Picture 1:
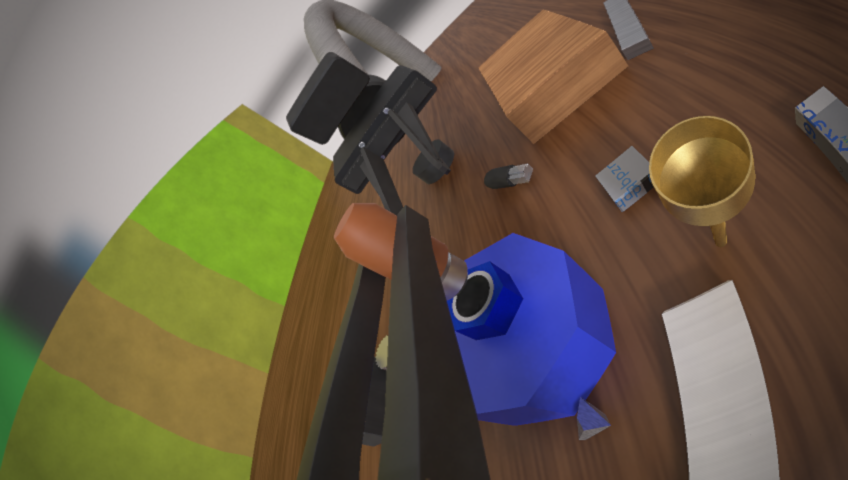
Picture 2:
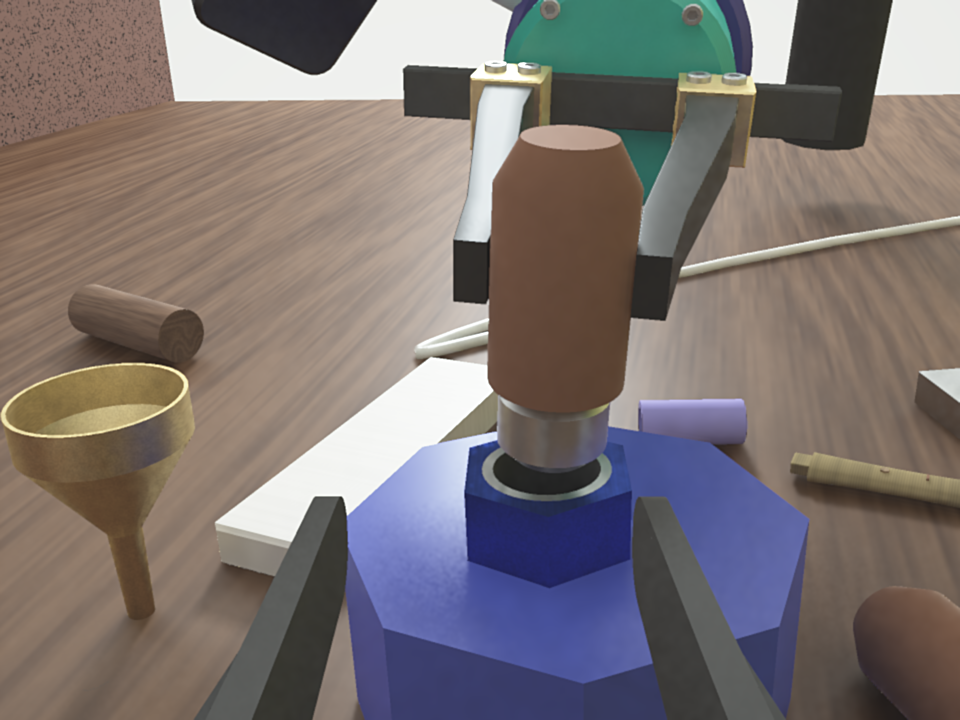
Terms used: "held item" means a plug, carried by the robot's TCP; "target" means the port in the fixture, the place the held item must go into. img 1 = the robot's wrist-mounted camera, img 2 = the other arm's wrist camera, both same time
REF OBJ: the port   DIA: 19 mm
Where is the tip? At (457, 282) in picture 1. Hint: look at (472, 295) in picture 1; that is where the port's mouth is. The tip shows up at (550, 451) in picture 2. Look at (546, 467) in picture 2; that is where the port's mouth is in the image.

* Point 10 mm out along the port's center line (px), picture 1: (455, 286)
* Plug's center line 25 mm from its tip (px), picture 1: (407, 255)
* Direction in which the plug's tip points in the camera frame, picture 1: [0.80, 0.46, 0.38]
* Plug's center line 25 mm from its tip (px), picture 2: (559, 316)
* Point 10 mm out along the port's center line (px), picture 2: (545, 416)
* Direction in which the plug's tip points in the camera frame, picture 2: [-0.02, 0.89, 0.45]
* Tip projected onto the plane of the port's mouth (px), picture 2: (551, 483)
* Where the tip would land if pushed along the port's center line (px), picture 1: (467, 288)
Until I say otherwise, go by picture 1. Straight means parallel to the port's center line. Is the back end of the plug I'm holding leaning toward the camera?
No.
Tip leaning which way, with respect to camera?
Toward the camera.
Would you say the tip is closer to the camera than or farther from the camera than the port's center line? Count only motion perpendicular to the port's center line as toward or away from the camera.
Farther
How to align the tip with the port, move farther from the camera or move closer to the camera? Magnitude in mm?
5.2 mm closer
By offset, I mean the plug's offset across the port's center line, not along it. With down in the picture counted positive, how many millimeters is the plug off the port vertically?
-1.8 mm
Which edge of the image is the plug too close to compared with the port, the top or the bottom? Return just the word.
top
